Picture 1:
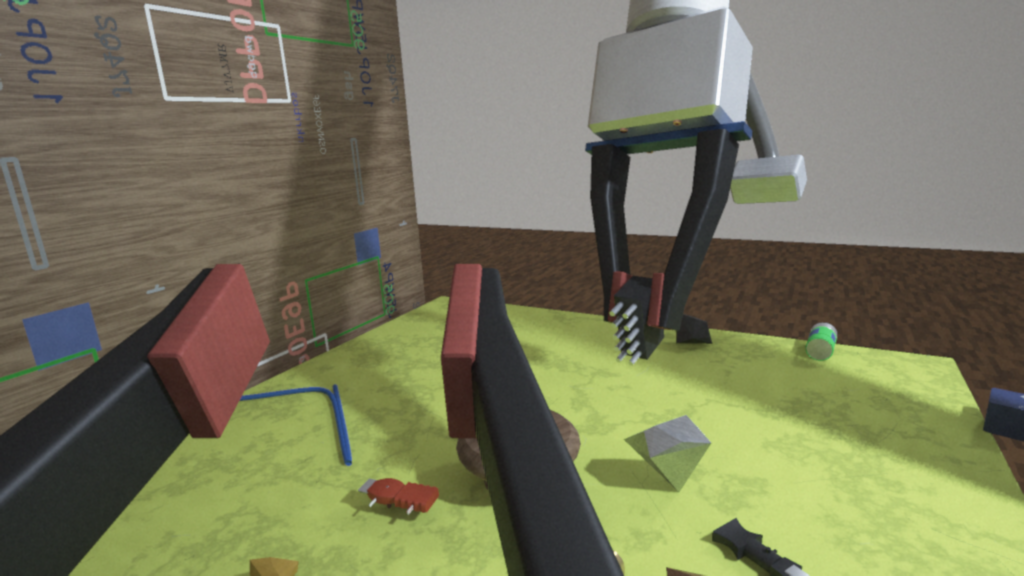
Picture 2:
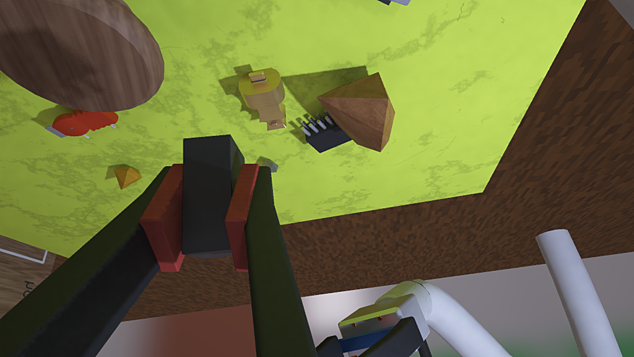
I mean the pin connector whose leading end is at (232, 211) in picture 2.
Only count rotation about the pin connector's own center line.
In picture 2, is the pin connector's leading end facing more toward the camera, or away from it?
away
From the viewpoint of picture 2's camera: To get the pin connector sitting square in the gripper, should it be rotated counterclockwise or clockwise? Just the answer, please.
clockwise
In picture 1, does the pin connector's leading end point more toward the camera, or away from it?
toward
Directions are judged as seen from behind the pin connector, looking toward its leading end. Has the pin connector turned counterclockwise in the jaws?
yes
